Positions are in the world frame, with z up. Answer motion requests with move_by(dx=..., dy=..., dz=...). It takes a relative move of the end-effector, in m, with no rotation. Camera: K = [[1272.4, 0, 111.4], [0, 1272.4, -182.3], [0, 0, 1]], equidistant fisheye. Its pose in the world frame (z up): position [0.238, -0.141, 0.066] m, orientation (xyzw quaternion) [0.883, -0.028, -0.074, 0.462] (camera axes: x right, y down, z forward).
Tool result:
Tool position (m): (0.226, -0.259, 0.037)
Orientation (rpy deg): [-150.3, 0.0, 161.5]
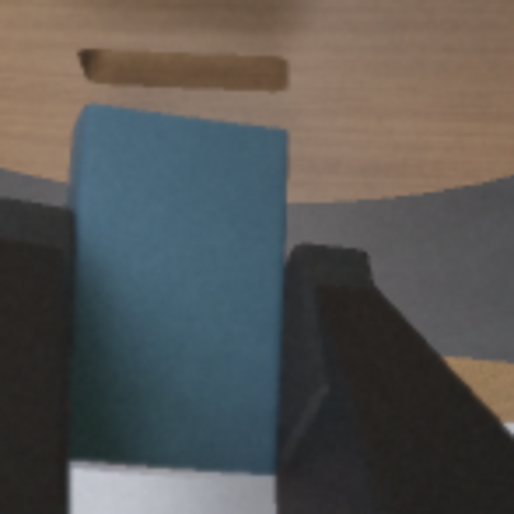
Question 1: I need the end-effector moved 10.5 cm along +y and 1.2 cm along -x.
move_by(dx=-0.012, dy=0.105, dz=0.000)
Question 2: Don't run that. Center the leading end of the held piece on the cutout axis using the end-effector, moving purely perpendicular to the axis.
move_by(dx=0.000, dy=0.000, dz=0.000)
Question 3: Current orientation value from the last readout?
[-150.3, 0.0, 161.5]
